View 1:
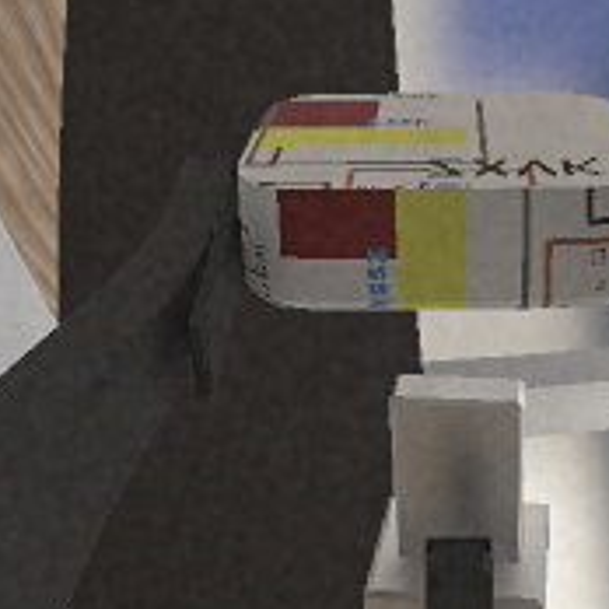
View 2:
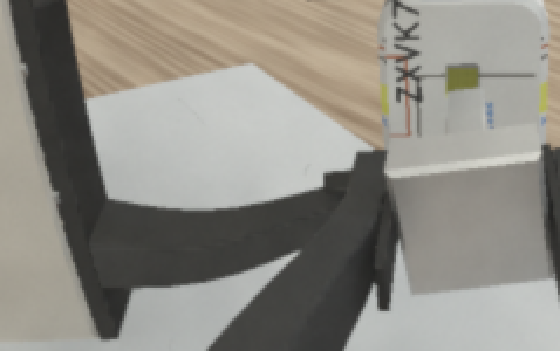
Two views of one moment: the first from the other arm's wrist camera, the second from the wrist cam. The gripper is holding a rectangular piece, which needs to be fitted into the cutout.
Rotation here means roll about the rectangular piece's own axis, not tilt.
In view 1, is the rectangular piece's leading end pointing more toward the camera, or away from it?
Toward
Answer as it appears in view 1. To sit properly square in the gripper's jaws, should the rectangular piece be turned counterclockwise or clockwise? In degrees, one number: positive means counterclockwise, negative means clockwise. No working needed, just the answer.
7
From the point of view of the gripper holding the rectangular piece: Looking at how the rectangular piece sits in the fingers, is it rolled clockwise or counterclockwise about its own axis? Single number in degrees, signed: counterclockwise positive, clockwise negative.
7
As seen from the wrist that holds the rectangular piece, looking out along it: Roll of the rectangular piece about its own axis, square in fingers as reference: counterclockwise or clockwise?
Counterclockwise
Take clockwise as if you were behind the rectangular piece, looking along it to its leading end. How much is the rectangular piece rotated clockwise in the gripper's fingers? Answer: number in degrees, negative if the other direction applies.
-7
